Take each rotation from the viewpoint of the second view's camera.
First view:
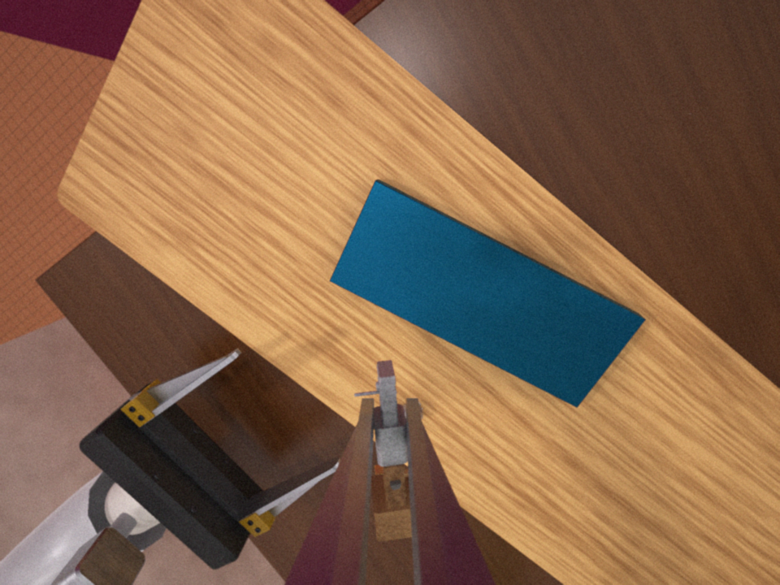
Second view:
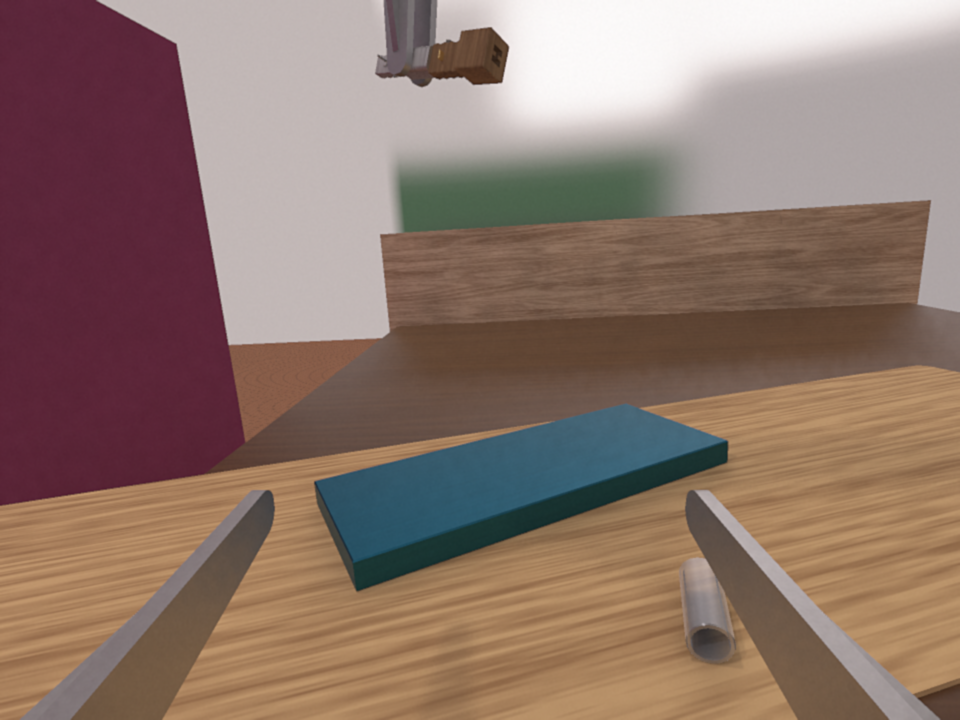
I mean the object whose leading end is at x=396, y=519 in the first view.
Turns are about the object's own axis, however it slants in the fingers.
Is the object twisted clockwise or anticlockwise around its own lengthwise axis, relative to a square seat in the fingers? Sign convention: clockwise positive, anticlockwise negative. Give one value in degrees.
+7

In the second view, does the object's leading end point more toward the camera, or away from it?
Toward
